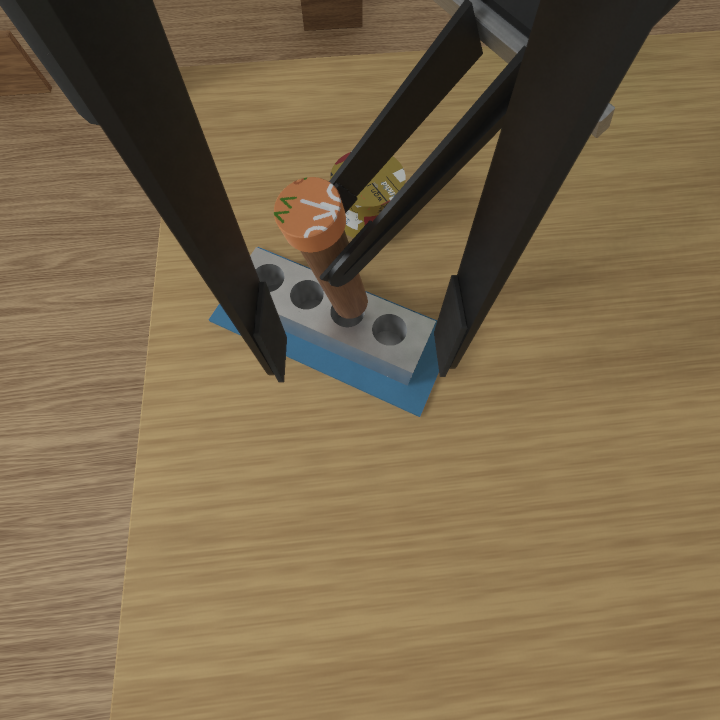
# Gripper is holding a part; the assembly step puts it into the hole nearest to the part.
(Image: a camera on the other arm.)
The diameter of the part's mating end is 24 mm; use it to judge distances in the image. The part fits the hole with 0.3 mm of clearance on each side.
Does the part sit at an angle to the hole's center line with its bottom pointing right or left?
right
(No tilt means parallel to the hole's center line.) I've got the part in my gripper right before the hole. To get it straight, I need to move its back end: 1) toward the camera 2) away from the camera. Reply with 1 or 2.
2
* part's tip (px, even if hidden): (351, 303)
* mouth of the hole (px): (347, 311)
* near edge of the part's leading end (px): (352, 317)
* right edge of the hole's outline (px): (364, 310)
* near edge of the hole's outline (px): (348, 327)
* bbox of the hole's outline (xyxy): [330, 296, 364, 327]
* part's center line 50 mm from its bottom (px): (335, 269)
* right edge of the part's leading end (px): (365, 301)
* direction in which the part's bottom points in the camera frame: [0.15, 0.24, 0.96]
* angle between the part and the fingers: 66 deg
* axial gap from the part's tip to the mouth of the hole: 9.6 mm
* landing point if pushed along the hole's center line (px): (351, 309)
